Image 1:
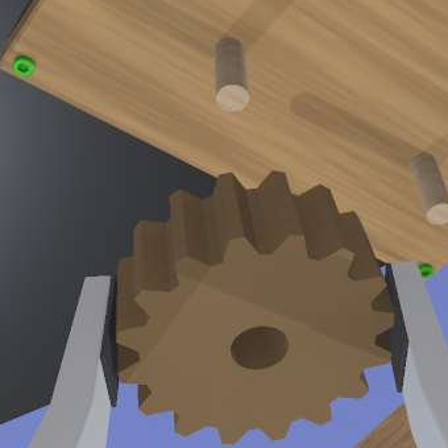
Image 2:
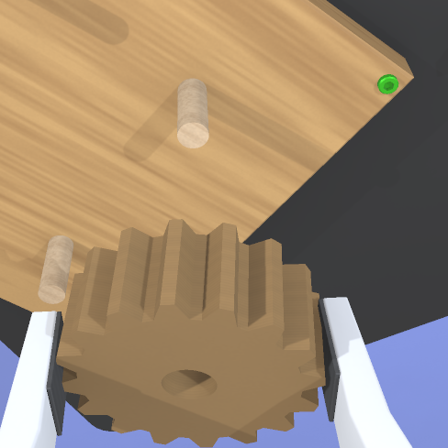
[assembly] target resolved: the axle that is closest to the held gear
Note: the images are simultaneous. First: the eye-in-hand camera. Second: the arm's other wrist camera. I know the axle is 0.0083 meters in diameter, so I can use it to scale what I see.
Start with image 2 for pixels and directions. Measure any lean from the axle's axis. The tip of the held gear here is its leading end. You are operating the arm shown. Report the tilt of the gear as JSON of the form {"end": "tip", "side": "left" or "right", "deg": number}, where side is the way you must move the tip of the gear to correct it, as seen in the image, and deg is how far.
{"end": "tip", "side": "left", "deg": 4.3}
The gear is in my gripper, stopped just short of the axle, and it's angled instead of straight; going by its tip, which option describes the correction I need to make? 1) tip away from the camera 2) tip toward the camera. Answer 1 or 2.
1
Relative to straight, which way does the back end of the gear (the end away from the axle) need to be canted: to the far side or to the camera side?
Camera side
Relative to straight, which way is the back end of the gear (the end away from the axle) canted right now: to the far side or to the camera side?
Far side
